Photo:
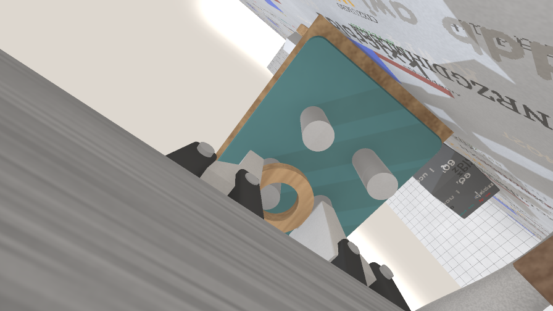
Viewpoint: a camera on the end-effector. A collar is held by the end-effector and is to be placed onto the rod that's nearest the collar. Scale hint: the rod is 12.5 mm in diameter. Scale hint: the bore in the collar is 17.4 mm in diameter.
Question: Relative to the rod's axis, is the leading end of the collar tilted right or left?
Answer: left
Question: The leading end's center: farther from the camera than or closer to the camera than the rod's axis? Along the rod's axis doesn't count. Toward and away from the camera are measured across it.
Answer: closer
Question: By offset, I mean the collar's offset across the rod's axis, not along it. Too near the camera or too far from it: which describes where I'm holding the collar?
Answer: Too near the camera.
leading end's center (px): x=276, y=195
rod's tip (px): x=265, y=197
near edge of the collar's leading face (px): x=281, y=162
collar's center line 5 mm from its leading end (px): x=277, y=201
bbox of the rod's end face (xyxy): [250, 183, 280, 209]
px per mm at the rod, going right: 2.3
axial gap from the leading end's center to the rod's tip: 2.0 mm
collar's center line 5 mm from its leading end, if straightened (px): x=275, y=201
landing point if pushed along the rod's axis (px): x=276, y=193
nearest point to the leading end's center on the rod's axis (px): x=265, y=199
